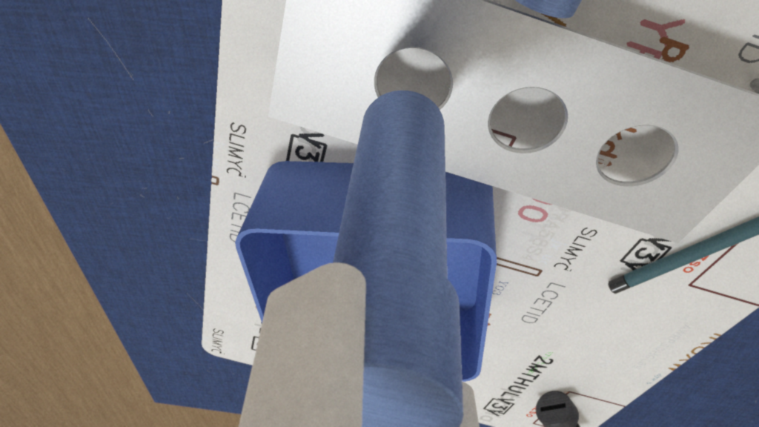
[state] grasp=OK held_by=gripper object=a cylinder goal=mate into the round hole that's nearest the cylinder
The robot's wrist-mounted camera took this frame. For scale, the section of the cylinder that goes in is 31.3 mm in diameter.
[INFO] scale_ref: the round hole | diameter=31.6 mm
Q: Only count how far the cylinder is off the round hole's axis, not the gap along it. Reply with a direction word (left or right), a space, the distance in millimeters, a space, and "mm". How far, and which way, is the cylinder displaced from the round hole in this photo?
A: left 1.2 mm
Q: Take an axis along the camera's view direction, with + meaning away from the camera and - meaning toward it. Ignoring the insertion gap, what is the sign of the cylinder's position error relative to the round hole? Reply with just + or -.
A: +
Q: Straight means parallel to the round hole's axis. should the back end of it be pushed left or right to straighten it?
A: left
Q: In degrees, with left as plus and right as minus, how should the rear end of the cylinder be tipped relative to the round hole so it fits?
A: +2°
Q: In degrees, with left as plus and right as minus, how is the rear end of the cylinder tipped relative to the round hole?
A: -2°
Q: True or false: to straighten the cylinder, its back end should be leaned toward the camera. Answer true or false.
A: false
